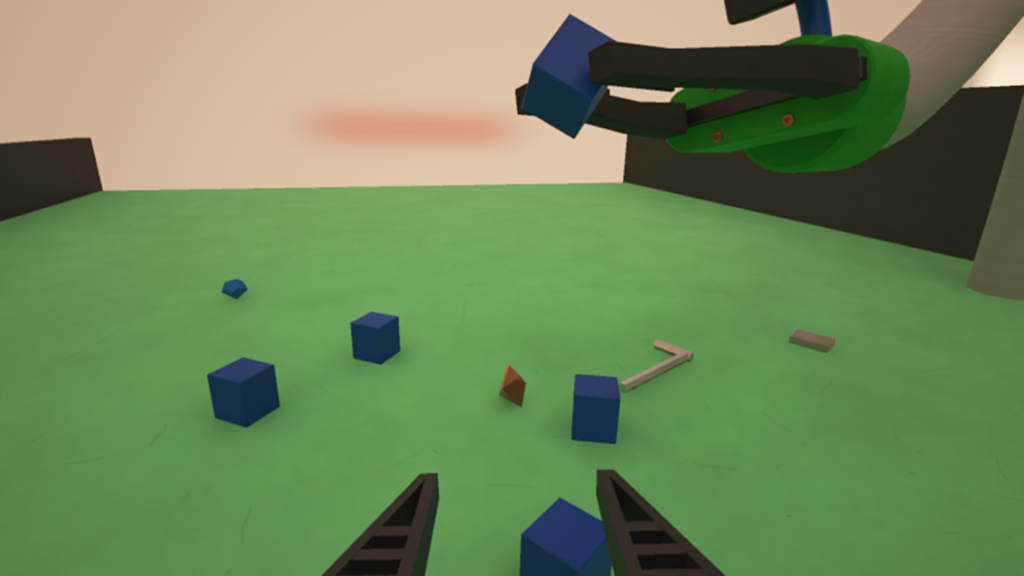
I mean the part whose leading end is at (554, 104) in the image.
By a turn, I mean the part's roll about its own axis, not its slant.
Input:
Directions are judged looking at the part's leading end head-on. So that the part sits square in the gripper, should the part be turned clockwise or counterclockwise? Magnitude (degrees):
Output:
Clockwise, 32.0 deg
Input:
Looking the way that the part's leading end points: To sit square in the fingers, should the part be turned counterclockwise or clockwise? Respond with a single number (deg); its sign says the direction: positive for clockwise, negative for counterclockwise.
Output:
-32.0
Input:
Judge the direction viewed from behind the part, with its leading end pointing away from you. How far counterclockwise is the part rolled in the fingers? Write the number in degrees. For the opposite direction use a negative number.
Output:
-32.0
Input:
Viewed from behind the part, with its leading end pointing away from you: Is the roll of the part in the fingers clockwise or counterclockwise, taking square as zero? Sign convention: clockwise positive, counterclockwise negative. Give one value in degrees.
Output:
32.0
